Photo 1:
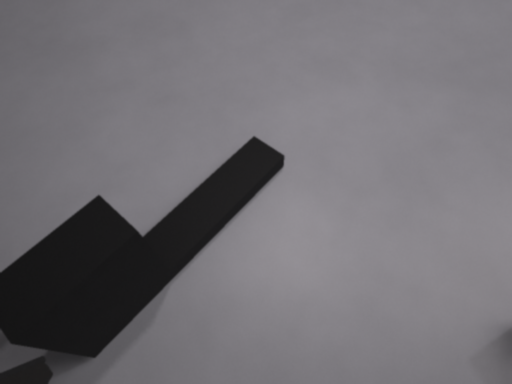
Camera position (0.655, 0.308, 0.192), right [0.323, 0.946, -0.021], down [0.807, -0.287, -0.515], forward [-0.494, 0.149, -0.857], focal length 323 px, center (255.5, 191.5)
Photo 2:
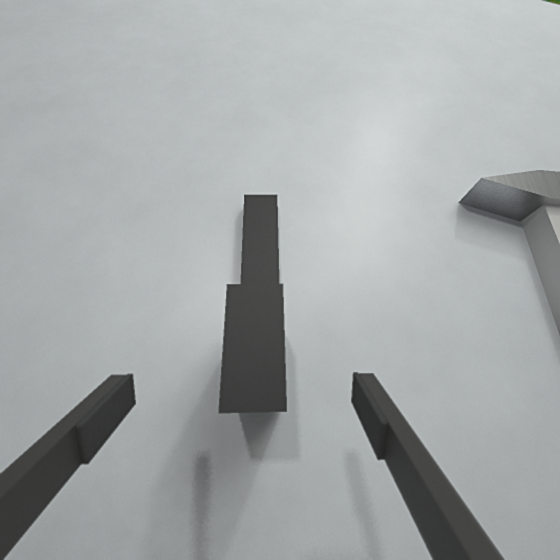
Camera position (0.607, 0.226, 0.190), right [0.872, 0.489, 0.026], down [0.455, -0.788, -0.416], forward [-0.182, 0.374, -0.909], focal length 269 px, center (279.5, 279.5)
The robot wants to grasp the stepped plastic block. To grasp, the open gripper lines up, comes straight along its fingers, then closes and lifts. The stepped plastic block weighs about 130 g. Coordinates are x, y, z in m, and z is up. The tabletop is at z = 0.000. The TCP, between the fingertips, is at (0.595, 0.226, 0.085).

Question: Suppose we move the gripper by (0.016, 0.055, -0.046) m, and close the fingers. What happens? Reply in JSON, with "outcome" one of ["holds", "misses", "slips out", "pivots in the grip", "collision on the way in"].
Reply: {"outcome": "collision on the way in"}
